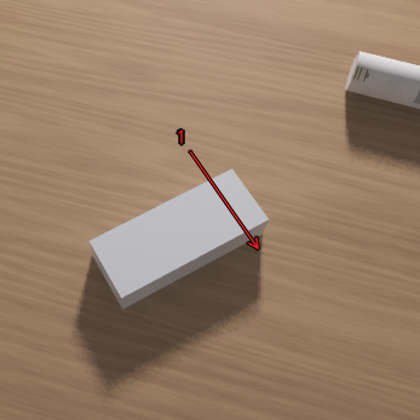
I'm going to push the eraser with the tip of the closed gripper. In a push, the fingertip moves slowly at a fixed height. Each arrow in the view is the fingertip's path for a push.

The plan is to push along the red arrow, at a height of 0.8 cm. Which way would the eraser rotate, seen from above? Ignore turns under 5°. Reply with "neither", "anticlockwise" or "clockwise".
clockwise

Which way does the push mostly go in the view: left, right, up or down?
down
